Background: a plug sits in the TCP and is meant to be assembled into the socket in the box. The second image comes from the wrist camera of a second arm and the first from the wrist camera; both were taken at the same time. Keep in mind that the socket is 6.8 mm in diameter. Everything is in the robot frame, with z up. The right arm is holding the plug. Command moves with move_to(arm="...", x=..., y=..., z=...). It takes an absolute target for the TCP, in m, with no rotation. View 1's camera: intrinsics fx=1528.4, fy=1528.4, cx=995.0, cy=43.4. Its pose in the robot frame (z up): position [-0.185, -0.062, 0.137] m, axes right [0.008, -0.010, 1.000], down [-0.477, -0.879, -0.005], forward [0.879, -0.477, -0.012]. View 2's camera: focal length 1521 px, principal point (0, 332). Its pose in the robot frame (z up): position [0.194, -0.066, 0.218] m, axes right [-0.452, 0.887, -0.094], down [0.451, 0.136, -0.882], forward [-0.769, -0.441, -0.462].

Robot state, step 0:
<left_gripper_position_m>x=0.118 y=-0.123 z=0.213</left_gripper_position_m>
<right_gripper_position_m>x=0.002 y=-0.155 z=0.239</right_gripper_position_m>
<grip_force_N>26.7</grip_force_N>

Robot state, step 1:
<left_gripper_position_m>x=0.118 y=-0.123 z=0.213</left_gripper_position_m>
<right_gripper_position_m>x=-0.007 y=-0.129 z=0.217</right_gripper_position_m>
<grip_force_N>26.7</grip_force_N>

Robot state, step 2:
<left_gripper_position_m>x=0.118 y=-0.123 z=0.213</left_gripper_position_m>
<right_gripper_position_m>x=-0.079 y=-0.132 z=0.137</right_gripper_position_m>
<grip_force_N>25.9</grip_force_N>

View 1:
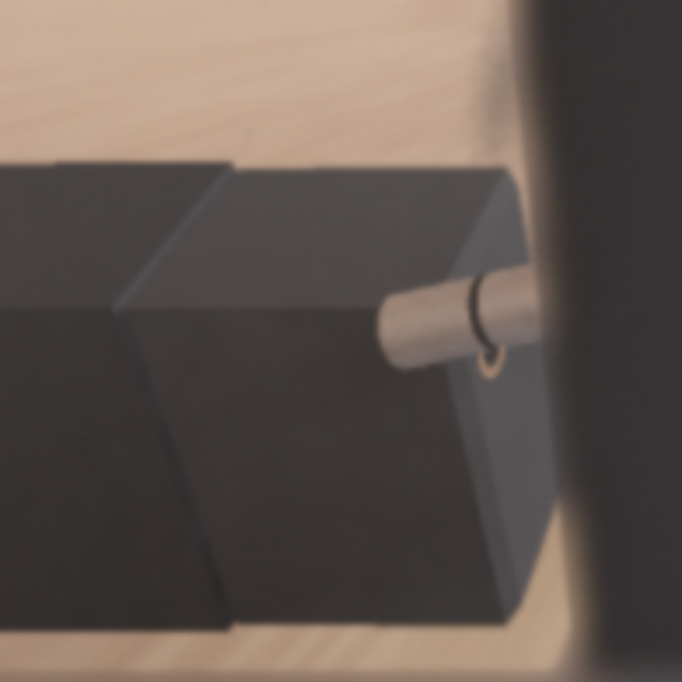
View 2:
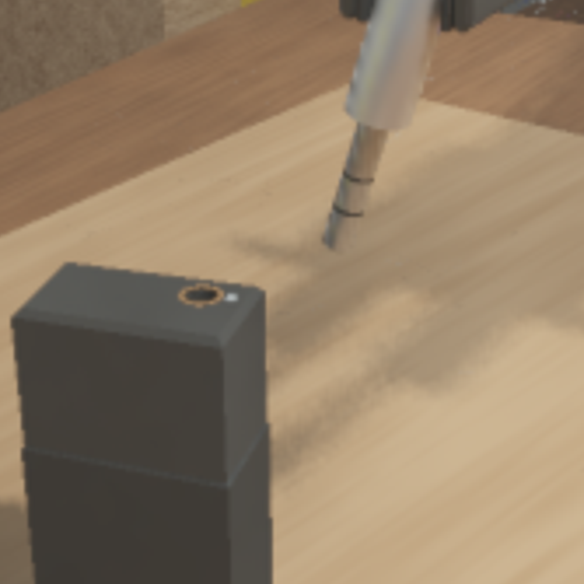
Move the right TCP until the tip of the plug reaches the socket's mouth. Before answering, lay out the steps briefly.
Now at x=-0.079 y=-0.132 z=0.137
Move by x=0.024 y=-0.020 z=-0.002
x: -0.079 + 0.024 = -0.055
y: -0.132 - 0.020 = -0.152
z: 0.137 - 0.002 = 0.135
Answer: move_to(arm="right", x=-0.055, y=-0.152, z=0.135)
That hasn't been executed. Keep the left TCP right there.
move_to(arm="left", x=0.118, y=-0.123, z=0.213)
